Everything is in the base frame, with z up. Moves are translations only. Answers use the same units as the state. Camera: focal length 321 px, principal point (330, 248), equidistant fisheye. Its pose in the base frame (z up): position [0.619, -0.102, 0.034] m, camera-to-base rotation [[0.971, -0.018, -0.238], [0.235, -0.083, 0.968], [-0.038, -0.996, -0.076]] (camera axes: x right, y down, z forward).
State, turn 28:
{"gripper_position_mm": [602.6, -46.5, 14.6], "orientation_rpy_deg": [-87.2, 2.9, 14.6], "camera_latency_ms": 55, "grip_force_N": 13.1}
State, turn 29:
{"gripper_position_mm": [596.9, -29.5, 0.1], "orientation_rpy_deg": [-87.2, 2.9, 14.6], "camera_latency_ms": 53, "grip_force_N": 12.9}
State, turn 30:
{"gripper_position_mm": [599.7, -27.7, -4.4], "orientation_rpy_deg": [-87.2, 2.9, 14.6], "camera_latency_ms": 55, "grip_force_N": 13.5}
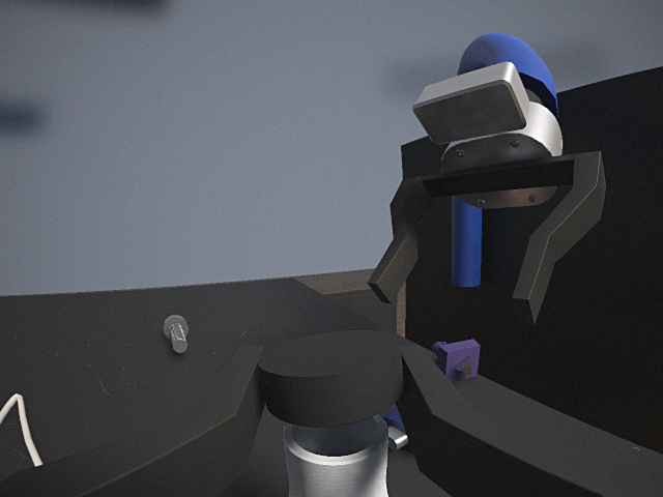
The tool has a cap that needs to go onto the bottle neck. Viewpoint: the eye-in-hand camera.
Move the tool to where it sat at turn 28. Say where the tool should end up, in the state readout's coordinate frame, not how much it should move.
[602.6, -46.5, 14.6]
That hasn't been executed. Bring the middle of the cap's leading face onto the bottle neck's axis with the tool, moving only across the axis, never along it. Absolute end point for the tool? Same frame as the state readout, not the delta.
[598.6, -24.1, -4.4]
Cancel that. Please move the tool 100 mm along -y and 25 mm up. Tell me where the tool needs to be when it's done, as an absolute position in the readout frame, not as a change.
[599.7, -127.7, 20.6]
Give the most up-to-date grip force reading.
13.5 N
